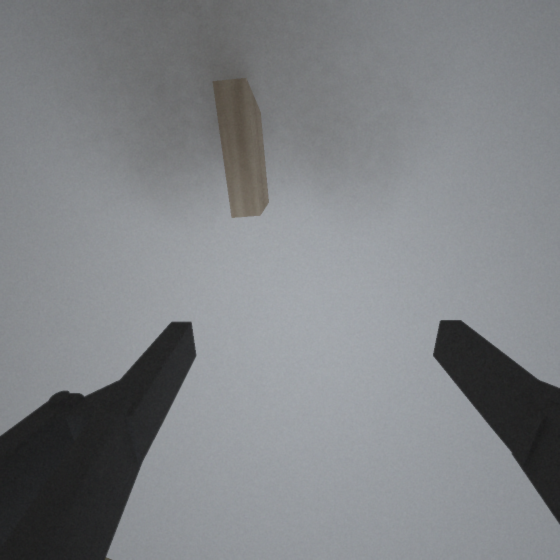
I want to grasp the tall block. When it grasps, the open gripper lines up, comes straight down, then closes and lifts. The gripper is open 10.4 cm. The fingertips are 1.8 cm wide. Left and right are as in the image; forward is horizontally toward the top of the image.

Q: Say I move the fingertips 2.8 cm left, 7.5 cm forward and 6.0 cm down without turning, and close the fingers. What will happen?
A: It's held firmly, and lifts cleanly.

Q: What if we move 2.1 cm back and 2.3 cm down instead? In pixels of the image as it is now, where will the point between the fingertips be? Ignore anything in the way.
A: [308, 349]

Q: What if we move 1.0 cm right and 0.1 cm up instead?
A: [336, 340]
